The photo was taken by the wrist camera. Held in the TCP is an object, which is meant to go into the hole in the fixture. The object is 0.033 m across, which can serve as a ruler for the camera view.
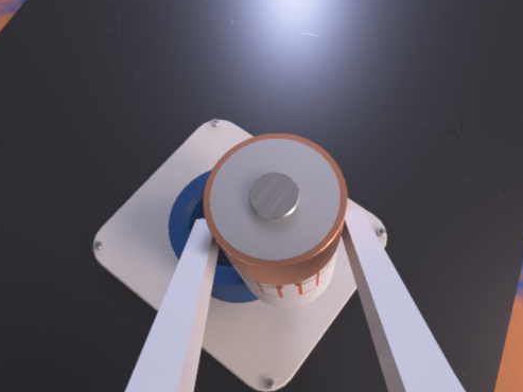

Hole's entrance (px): [233, 222]
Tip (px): [287, 261]
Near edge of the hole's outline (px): [238, 264]
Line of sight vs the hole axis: 24°
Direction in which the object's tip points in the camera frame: [0.07, 0.30, 0.95]
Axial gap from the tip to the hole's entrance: 2 mm
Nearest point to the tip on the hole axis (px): [232, 219]
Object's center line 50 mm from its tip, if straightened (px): [288, 200]
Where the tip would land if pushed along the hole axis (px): [287, 263]
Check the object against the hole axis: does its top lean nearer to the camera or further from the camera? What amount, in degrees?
Nearer, 4°
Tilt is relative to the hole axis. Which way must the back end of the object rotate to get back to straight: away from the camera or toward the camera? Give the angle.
Away from the camera, 4°
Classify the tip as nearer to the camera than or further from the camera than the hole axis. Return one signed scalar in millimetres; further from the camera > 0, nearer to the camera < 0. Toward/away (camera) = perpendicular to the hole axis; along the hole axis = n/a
-19
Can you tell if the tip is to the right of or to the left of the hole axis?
Right
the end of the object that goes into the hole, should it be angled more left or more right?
left
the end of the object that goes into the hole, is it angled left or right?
right
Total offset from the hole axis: 26 mm
